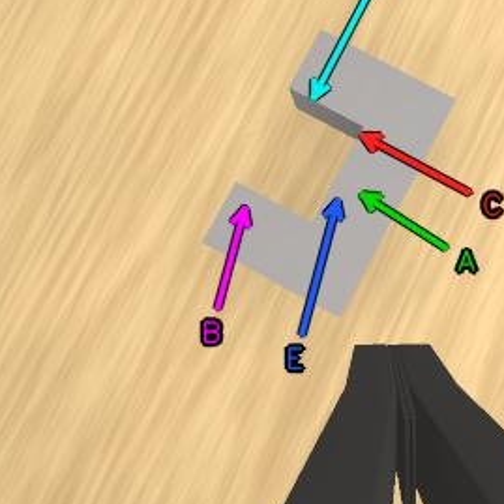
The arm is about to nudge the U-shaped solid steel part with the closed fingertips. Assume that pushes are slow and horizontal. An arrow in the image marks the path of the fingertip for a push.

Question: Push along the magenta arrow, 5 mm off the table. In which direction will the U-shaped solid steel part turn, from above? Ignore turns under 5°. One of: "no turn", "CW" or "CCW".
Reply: CW
